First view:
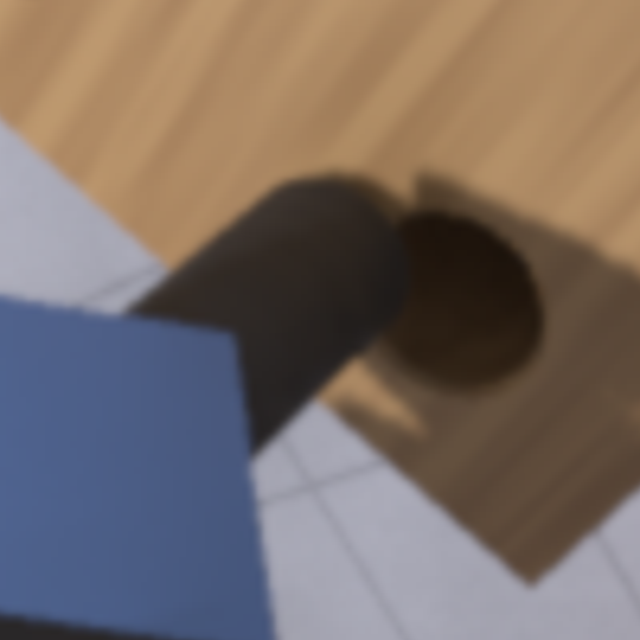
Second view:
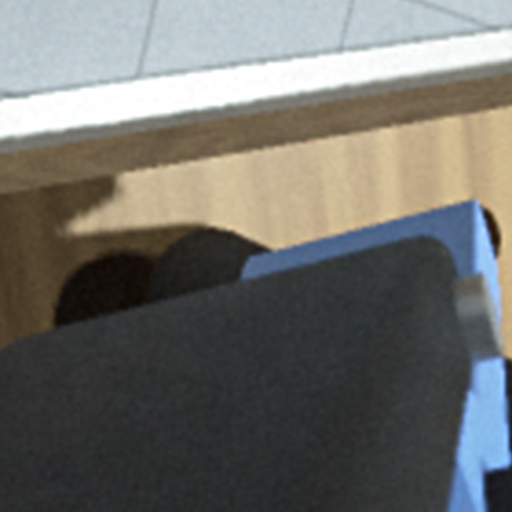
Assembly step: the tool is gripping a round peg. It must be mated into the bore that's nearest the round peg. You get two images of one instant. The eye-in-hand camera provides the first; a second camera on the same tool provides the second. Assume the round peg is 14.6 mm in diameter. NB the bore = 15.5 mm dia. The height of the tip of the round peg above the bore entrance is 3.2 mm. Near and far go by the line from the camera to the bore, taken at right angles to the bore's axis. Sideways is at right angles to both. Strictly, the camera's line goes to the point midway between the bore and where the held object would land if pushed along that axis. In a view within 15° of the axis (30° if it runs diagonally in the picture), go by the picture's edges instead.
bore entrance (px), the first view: (448, 304)
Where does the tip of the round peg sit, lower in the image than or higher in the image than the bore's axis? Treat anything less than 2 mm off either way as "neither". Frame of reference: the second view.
higher
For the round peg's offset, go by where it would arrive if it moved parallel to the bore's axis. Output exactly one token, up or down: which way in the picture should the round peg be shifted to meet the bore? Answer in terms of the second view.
down
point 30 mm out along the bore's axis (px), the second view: (226, 387)
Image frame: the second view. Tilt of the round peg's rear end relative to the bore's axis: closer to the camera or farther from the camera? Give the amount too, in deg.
farther, 2°
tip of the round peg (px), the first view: (325, 262)
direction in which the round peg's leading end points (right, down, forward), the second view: [-0.54, -0.27, 0.80]
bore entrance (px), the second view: (123, 321)
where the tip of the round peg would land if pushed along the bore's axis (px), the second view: (198, 284)
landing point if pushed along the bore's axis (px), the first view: (343, 244)
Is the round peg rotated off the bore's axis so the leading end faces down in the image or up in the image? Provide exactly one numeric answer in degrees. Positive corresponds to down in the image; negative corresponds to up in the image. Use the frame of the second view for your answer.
-1
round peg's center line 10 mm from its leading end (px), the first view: (266, 315)
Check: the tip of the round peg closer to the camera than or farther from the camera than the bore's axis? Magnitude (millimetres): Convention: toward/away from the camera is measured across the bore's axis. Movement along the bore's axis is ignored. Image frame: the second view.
farther, 5.7 mm
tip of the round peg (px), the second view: (208, 290)
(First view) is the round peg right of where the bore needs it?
no
